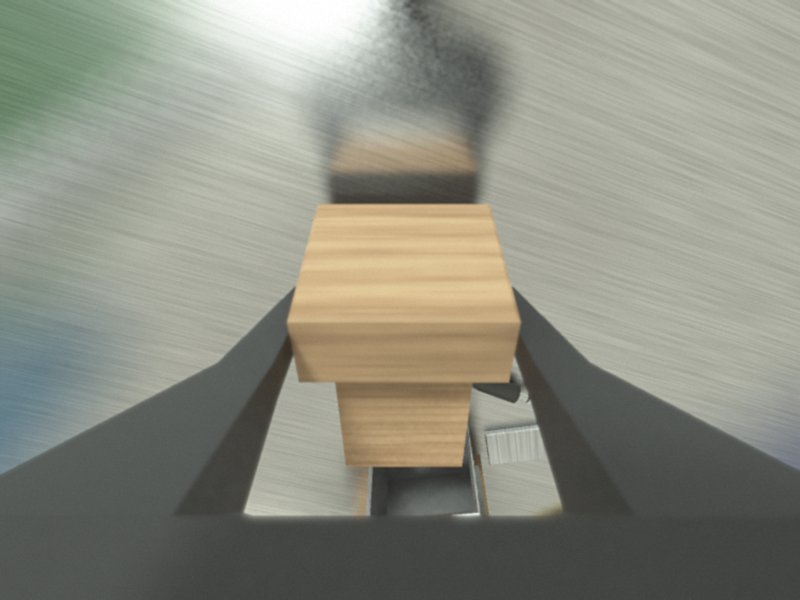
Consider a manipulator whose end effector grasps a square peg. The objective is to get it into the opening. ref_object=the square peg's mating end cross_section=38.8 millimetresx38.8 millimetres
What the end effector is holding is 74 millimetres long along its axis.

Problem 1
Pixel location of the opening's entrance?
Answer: [420, 470]
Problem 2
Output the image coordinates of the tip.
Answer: [403, 421]
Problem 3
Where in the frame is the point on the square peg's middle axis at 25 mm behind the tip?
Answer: [403, 375]
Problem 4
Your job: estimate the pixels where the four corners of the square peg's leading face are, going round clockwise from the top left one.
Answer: [357, 383], [450, 383], [457, 465], [350, 465]
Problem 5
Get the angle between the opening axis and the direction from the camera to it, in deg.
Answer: 37
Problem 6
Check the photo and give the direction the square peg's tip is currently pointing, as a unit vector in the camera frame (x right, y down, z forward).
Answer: [0.00, 0.77, 0.64]
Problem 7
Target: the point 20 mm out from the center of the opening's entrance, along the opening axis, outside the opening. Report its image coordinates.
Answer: [412, 437]
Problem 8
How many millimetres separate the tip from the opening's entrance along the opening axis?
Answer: 29.5 mm
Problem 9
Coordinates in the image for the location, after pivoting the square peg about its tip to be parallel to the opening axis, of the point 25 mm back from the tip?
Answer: [391, 371]
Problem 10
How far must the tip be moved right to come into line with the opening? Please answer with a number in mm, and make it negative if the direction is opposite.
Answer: 1.5
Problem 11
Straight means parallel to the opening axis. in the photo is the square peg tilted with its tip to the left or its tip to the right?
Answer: left
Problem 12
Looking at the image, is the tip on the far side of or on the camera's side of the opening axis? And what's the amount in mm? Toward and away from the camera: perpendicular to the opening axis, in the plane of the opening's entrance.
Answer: 0.3 mm to the far side
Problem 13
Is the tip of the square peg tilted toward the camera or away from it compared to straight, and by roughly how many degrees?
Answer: Away from the camera, 7°
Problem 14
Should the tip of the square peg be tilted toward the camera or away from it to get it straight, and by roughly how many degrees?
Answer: Toward the camera, 7°
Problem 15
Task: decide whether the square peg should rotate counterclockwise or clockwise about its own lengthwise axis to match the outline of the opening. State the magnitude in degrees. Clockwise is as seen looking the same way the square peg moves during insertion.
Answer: 0°
